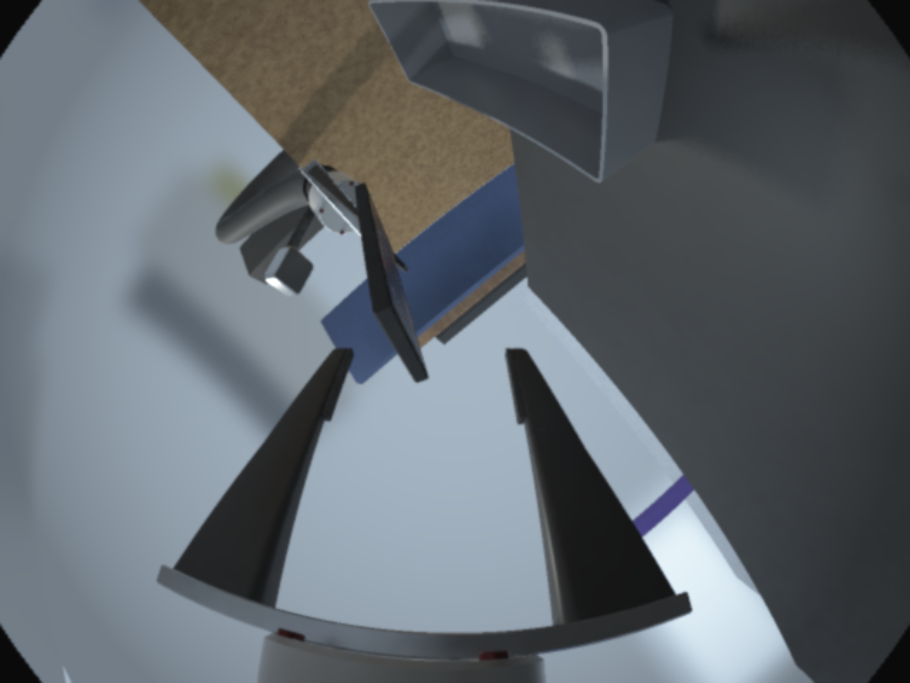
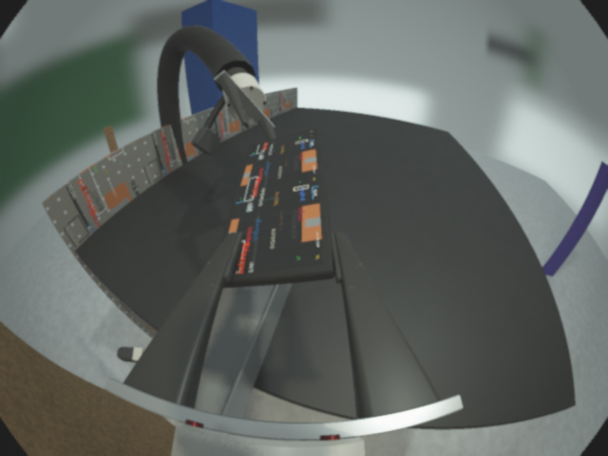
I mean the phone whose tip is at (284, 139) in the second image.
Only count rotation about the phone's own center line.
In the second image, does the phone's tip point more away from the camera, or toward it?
Away
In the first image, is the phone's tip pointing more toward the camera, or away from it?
Toward
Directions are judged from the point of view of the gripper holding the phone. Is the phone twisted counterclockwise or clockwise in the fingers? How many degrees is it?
Counterclockwise, 15°
